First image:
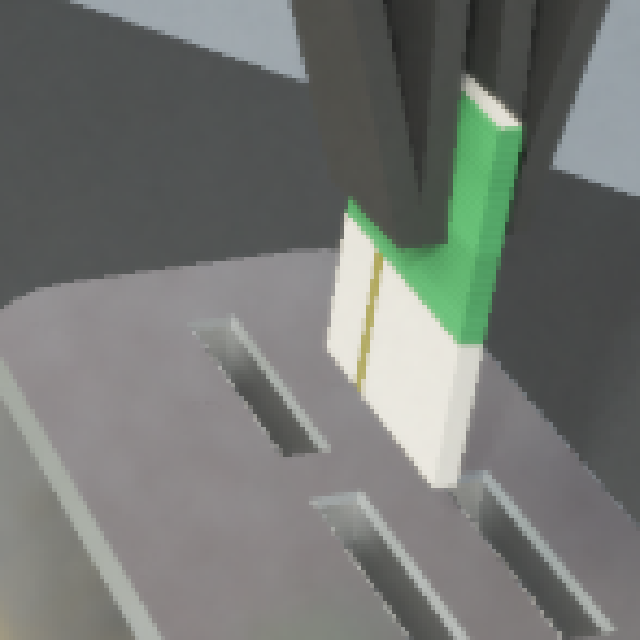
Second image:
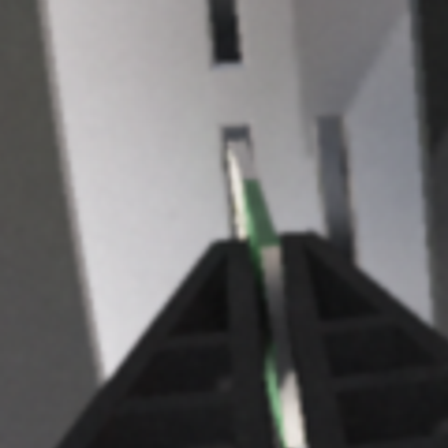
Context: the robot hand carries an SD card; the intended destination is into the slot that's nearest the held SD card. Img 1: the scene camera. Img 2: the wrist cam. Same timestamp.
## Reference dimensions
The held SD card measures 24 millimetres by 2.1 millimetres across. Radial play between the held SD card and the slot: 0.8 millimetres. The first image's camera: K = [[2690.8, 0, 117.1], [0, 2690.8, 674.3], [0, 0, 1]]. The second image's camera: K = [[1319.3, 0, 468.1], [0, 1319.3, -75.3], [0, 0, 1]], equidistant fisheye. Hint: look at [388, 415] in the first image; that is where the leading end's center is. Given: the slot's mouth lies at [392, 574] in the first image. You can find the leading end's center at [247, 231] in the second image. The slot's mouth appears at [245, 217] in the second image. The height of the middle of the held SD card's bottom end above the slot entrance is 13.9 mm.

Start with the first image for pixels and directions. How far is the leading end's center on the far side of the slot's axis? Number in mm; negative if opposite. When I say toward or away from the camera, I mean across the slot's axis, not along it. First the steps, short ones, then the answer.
The first image: leading end at [388, 415], slot at [392, 574]
The second image: leading end at [247, 231], slot at [245, 217]
Let g be the gap along the axis, d the offset away from the first image's camera, and s the offset to the right in the first image
s ≈ -1.5 mm
In the first image it looks 13.5 mm out along the axis: 0.83 g + 0.56 d = 13.5
In the second image it looks 1.7 mm out along the axis: 0.38 g - 0.85 d + 0.37 s = 1.7
Solving: g = 13.9 mm, d = 3.5 mm
=> 3.5

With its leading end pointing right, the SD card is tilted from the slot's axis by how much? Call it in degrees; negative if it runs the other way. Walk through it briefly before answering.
Leading end at [388, 415]
10 mm back along its center line: [406, 312]
If it were straight, that would be at [397, 312]
The difference has a component of 8.5 px right
At about 11.99 px/mm, that's 8.5 / 11.99 = 0.7 mm
Its rear end leans asin(0.7 / 10) = 4° that way, so its leading end points left
=> -4

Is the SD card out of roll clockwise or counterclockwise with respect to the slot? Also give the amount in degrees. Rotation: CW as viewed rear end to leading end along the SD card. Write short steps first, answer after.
Across its leading end, its midline runs from [377, 416] to [399, 414]
Matched to the slot, that would run from [377, 416] to [399, 414]
So it's rolled about 0°
=> 0 deg

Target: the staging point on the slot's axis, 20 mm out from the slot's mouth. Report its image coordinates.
[410, 376]

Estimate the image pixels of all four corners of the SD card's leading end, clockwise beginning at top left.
[326, 349], [347, 347], [456, 487], [432, 489]

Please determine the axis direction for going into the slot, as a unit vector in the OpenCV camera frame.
[-0.01, 0.80, 0.60]

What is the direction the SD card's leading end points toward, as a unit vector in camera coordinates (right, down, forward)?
[-0.09, 0.81, 0.58]

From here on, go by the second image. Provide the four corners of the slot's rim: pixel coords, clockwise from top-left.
[221, 129], [249, 126], [269, 300], [242, 303]

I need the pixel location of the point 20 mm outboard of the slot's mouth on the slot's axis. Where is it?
[251, 280]

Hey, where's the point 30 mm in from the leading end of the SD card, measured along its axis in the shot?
[280, 342]

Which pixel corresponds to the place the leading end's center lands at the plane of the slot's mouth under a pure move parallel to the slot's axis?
[243, 190]

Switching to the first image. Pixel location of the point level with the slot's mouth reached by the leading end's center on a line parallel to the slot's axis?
[377, 550]

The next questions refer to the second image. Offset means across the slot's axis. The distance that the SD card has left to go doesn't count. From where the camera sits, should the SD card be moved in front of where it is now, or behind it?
behind

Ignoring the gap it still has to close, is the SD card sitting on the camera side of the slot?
Yes
